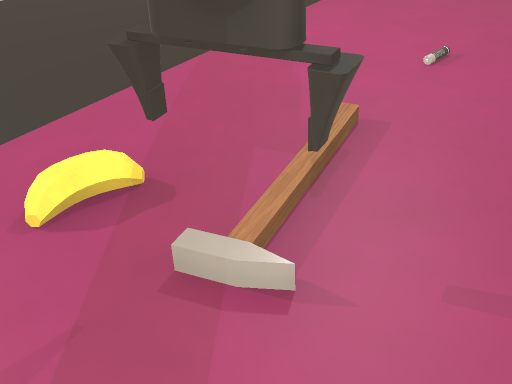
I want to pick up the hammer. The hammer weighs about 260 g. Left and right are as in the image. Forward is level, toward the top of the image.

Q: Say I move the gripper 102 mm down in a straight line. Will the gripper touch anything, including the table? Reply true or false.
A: true
